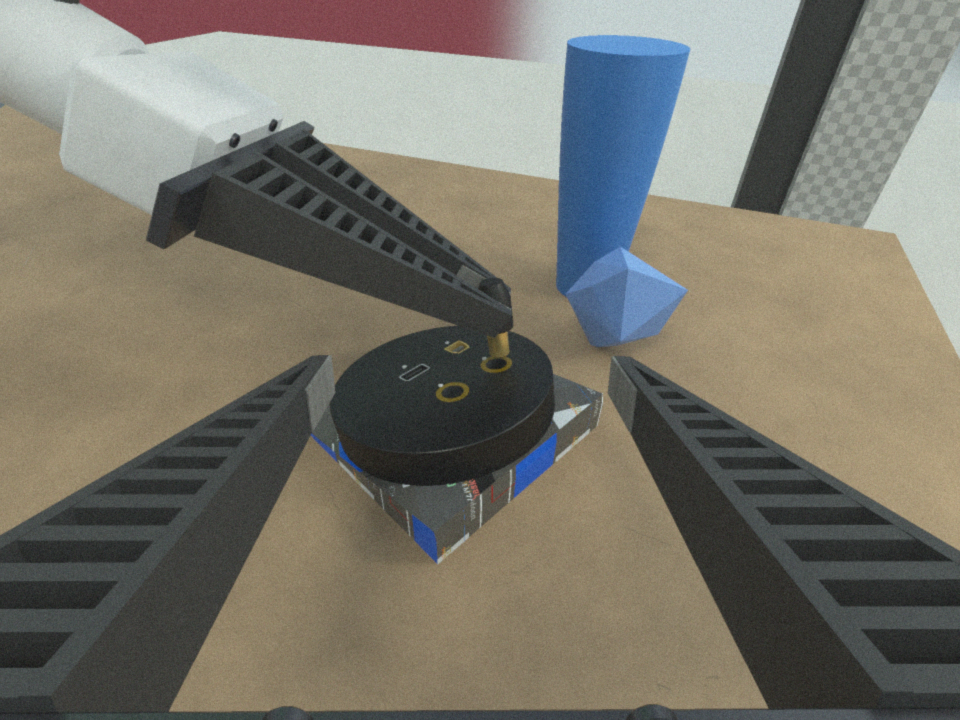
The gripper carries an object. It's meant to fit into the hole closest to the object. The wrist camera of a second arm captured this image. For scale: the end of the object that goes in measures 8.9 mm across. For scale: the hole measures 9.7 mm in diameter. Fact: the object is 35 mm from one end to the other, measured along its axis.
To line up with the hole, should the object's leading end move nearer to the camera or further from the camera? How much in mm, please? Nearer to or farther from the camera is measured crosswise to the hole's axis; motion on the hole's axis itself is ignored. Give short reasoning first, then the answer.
Leading end at (499, 355), hole at (496, 363)
Gap along the axis ≈ 3.7 mm
Pushed straight in, it lands at (500, 362)
Its miss has a component of 1.4 px further from the camera
Scale that way ≈ 1.16 px/mm
Offset = 1.4 / 1.16 = 1.2 mm
So: nearer, 1.2 mm
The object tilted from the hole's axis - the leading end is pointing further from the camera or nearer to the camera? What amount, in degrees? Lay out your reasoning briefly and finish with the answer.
If it were straight, the object would be seen about 59° from end-on
It's seen about 62° from end-on
Its back end leans 62 - 59 = 3° further from the camera, so its leading end points nearer to the camera
So: nearer, 3°
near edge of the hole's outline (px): (496, 369)
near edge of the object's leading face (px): (500, 358)
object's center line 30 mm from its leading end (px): (492, 292)
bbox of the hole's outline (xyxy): [485, 358, 506, 369]
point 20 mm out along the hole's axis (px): (491, 324)
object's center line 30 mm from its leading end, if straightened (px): (492, 294)
